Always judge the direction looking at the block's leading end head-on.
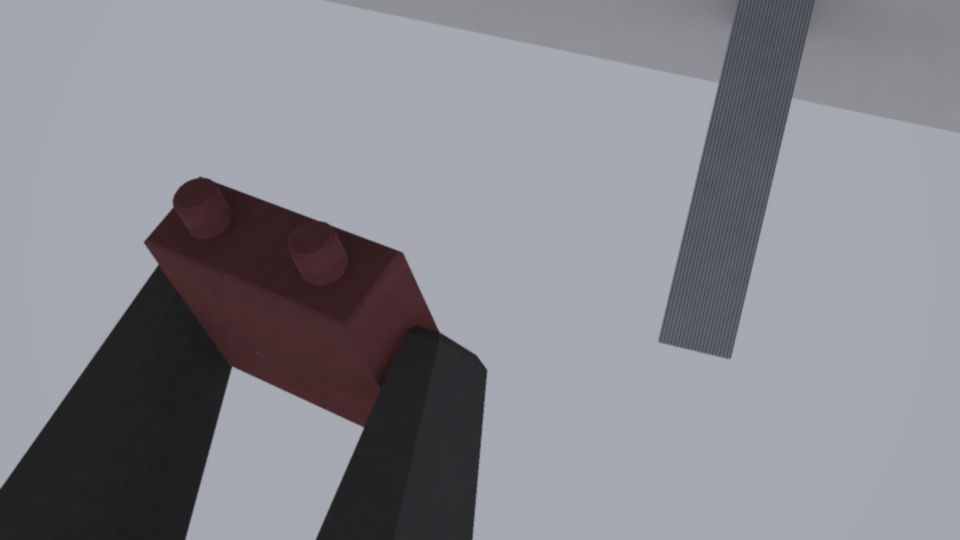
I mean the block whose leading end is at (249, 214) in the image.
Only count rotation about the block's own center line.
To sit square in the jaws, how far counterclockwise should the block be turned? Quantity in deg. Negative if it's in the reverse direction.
6
